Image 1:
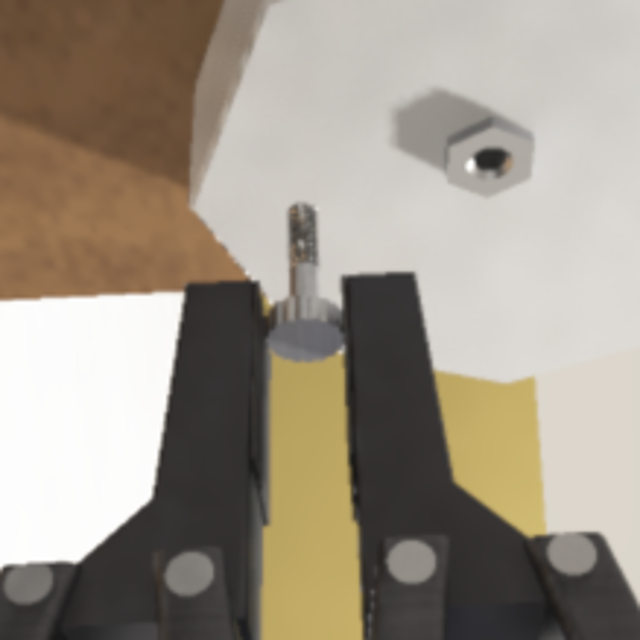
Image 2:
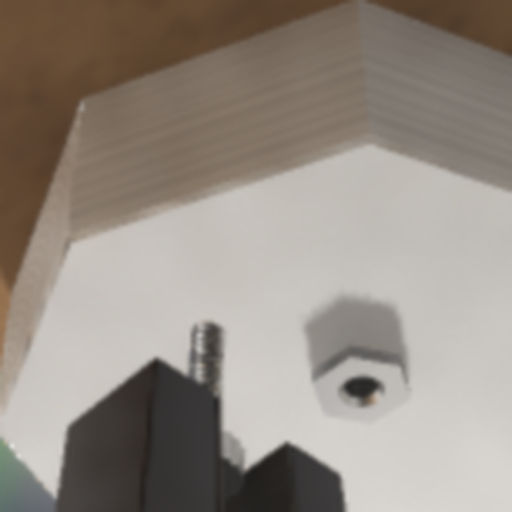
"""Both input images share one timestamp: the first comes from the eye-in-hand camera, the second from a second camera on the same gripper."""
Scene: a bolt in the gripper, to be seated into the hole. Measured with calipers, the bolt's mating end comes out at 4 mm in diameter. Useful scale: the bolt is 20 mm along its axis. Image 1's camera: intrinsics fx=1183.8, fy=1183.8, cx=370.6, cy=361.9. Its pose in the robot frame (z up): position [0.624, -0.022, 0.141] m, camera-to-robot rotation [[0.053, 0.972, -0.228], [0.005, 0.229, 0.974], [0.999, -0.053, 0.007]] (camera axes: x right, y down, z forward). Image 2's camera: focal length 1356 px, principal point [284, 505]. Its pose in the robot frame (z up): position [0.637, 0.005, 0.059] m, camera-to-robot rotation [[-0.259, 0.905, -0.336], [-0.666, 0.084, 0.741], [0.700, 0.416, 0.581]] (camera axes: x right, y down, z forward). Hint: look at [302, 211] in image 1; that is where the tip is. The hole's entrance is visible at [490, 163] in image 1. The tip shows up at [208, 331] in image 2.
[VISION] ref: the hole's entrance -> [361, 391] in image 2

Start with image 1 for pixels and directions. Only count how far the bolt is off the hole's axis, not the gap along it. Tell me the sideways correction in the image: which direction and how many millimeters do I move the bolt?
Right, 25.0 mm
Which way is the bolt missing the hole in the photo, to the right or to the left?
It's missing it to the left.
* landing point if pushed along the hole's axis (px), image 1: [302, 180]
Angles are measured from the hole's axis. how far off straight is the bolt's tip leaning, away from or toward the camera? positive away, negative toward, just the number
-3°
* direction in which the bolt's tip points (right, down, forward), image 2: [0.02, -0.82, 0.57]
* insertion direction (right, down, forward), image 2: [-0.02, -0.80, 0.60]
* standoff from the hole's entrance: 0.56 cm
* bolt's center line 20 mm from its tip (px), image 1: [305, 338]
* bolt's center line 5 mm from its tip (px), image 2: [206, 365]
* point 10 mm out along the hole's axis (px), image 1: [498, 219]
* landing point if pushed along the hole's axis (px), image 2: [209, 296]
